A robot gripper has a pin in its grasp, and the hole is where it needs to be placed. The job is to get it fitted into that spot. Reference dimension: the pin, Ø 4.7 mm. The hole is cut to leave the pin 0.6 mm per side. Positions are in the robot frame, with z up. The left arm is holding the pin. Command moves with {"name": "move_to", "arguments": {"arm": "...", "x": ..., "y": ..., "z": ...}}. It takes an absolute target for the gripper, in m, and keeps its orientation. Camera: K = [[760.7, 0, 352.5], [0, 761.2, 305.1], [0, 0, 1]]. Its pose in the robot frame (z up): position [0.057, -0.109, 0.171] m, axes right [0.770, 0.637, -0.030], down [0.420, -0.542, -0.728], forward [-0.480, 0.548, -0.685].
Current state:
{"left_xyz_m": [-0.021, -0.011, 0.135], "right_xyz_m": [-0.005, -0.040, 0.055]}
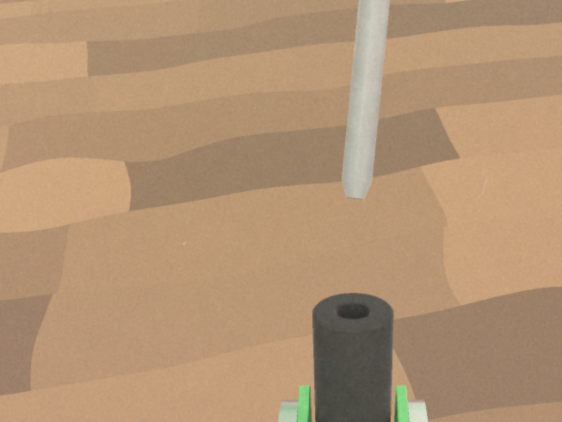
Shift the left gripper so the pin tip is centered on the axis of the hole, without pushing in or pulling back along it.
{"name": "move_to", "arguments": {"arm": "left", "x": -0.022, "y": -0.010, "z": 0.135}}
